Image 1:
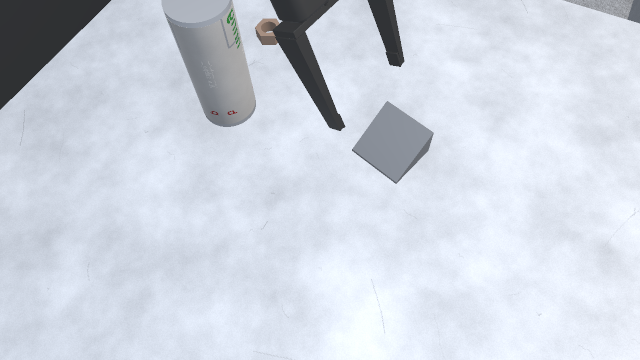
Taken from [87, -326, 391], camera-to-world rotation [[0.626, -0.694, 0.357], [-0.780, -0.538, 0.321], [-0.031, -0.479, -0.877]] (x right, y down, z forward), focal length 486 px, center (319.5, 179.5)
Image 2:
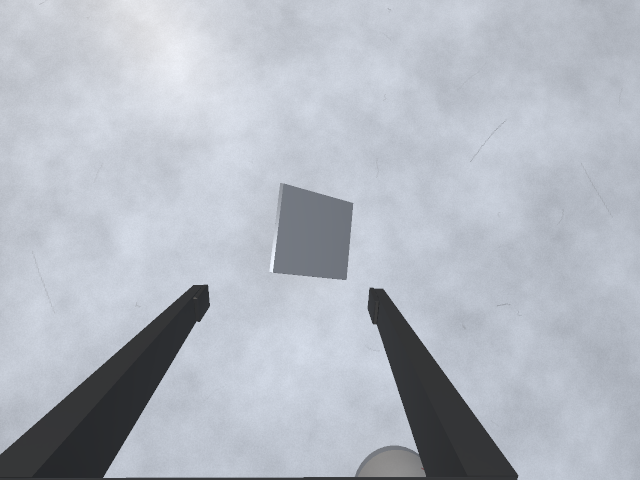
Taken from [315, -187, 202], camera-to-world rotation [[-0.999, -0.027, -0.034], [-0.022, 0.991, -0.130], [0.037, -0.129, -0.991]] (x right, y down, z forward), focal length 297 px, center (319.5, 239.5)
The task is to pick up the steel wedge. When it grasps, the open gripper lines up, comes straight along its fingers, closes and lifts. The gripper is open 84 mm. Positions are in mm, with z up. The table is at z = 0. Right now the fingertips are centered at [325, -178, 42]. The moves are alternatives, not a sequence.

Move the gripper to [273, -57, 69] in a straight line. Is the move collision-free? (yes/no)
no

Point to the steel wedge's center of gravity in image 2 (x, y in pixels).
[304, 234]

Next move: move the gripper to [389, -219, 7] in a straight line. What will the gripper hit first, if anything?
The steel wedge
